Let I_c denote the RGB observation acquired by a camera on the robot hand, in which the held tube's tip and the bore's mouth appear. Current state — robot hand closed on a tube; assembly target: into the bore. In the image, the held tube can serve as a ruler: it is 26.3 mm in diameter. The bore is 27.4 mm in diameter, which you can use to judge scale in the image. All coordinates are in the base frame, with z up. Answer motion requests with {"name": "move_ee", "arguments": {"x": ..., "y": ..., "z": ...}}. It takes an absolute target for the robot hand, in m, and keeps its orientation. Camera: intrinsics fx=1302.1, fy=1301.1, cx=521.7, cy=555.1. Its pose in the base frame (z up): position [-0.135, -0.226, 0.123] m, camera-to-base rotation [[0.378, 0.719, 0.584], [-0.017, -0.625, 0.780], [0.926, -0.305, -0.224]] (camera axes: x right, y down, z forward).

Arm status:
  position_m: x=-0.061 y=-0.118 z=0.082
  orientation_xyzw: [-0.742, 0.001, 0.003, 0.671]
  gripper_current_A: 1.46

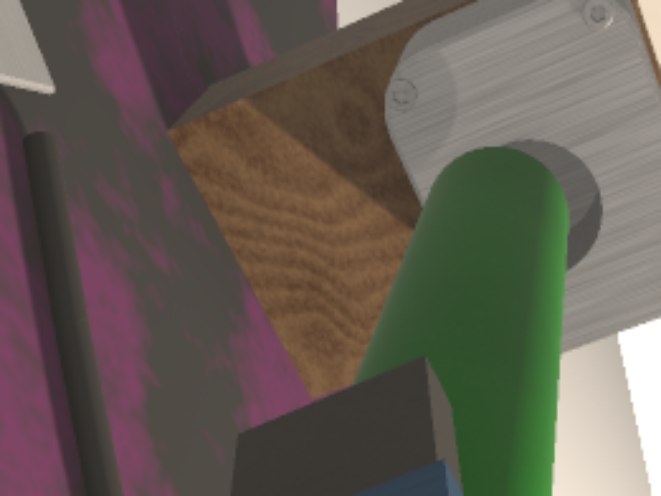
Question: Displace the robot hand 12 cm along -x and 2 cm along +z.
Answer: {"name": "move_ee", "arguments": {"x": -0.181, "y": -0.118, "z": 0.102}}

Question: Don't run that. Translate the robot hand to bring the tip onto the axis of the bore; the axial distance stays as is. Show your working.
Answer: Now at x=-0.061 y=-0.118 z=0.082
Move by x=0.004 y=0.000 z=0.005
x: -0.061 + 0.004 = -0.057
y: -0.118 + 0.000 = -0.118
z: 0.082 + 0.005 = 0.087
=> {"name": "move_ee", "arguments": {"x": -0.057, "y": -0.118, "z": 0.087}}
